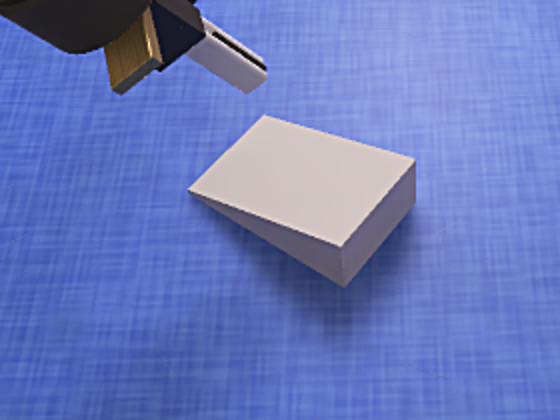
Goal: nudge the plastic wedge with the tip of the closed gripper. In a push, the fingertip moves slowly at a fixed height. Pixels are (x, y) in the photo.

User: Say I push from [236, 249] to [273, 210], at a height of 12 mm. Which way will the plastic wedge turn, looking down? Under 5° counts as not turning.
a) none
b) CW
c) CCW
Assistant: b
